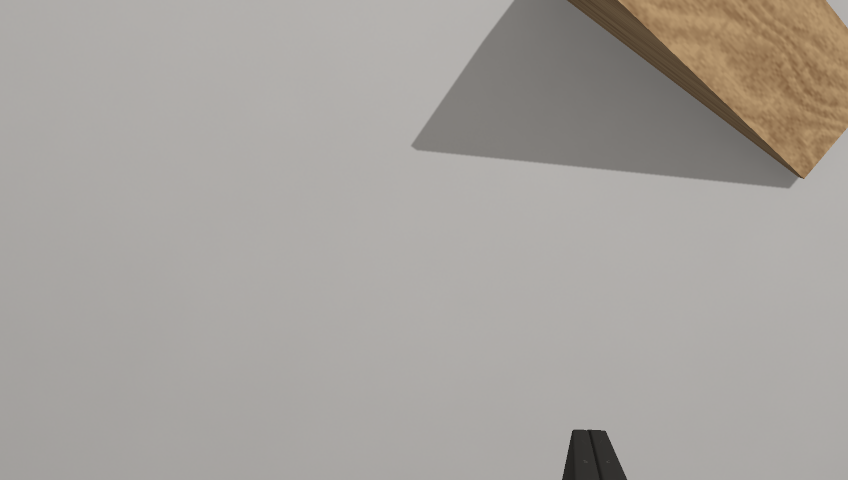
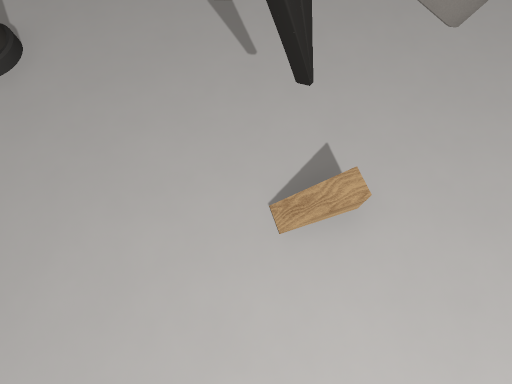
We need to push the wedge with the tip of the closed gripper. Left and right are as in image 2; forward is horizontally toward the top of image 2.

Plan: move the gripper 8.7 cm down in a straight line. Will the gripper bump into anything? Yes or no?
No
